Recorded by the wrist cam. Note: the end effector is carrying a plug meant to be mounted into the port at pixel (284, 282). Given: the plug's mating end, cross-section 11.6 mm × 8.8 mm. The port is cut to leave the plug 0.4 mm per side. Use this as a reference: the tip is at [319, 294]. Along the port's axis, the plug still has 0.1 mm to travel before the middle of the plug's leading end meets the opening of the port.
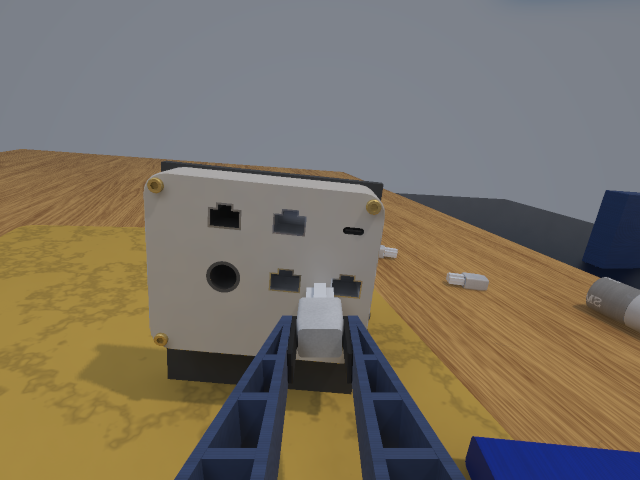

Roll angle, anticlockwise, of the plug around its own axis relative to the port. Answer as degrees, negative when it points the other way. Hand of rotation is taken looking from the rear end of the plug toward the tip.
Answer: 6
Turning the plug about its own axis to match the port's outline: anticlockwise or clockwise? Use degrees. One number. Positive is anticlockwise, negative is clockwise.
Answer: -6
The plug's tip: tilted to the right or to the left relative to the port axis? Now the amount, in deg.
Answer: 0°
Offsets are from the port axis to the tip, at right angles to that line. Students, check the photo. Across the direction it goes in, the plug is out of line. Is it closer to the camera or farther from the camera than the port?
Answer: Farther
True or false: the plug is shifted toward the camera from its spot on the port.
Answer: False
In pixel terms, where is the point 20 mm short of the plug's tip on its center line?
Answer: [319, 317]
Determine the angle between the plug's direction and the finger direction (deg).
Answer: 0°
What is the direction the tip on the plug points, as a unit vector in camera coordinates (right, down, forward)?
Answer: [0.00, -0.30, 0.96]
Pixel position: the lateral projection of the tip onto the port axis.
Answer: [284, 282]
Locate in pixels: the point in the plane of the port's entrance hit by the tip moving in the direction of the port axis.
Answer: [319, 294]
